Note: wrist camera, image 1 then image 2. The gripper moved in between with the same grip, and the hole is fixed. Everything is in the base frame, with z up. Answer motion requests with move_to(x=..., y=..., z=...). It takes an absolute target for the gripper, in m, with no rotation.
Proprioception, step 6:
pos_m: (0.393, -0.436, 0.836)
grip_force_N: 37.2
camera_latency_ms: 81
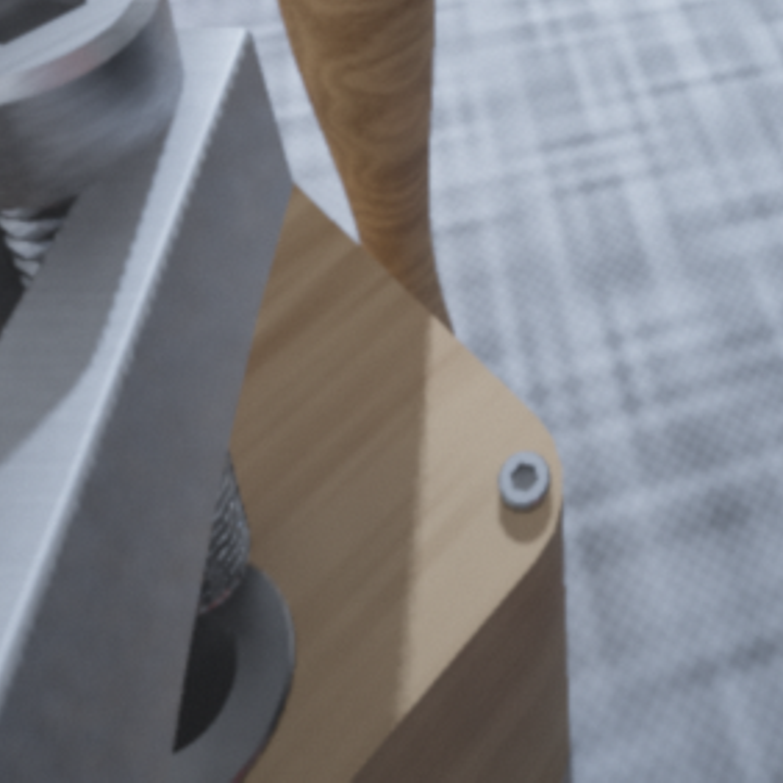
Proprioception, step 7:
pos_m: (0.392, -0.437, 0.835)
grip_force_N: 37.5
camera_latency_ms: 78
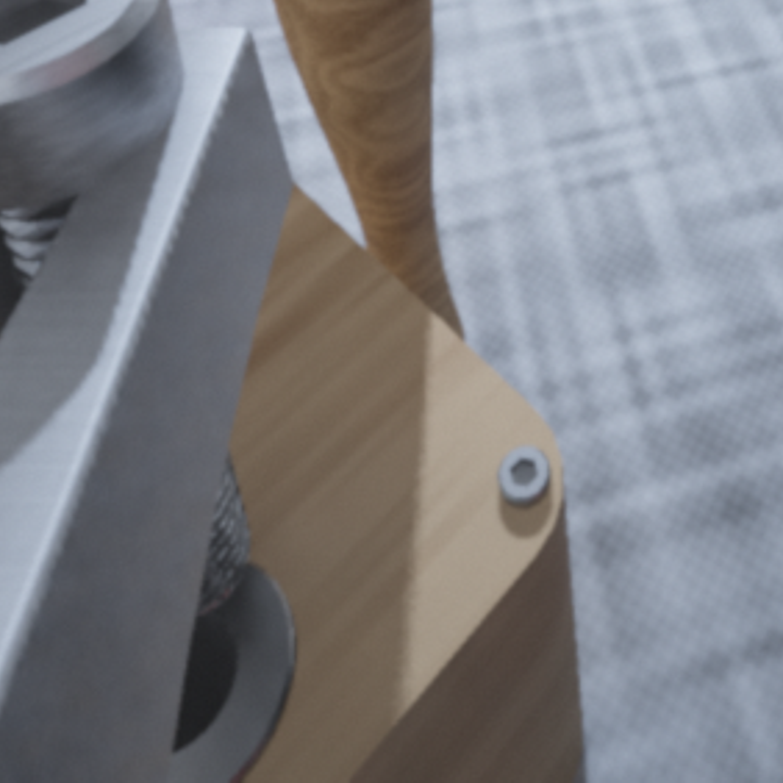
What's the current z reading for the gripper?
0.835
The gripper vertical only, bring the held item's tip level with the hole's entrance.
move_to(x=0.392, y=-0.437, z=0.833)
